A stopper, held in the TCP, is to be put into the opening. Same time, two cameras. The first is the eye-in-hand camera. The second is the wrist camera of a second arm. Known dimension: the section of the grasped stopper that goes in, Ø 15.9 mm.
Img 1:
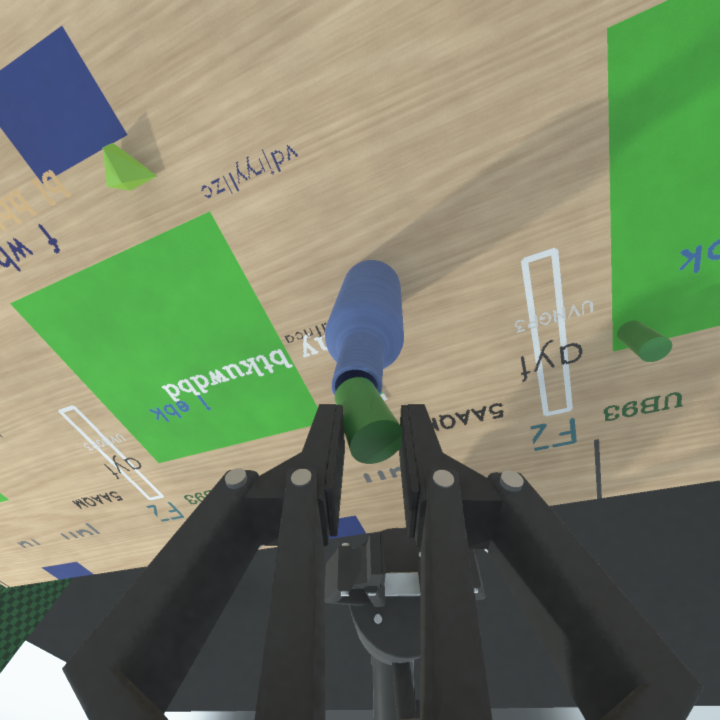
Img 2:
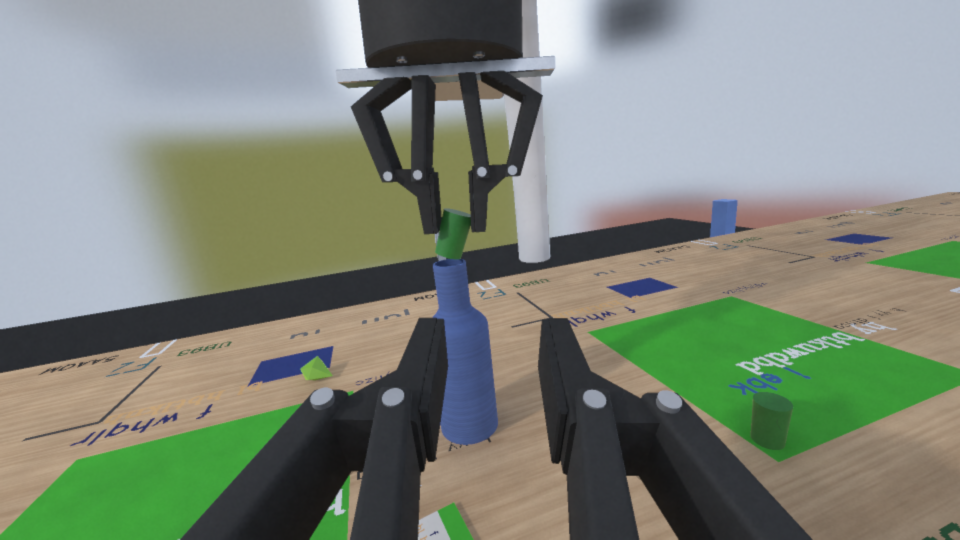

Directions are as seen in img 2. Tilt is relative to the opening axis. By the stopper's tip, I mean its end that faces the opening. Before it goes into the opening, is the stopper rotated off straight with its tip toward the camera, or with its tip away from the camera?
It's rotated with its tip away from the camera.

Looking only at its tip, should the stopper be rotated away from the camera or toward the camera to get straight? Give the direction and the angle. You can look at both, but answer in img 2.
Toward the camera, 2.7°

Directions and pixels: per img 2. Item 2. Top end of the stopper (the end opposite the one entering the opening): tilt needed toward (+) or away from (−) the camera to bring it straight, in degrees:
-2.7°

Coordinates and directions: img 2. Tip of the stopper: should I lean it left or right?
Right.

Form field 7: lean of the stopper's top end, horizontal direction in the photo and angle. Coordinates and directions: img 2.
Right, 20.7°
